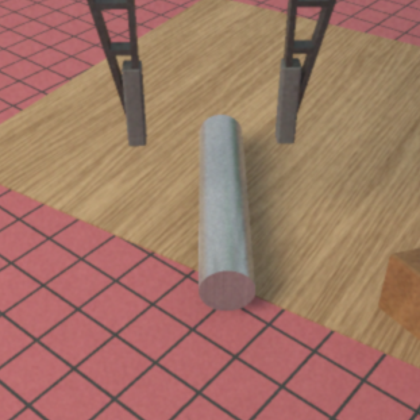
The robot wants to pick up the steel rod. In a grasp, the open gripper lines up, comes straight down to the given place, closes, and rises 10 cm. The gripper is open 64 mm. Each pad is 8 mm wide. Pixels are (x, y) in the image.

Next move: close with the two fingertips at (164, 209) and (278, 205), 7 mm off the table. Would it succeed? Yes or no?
Yes
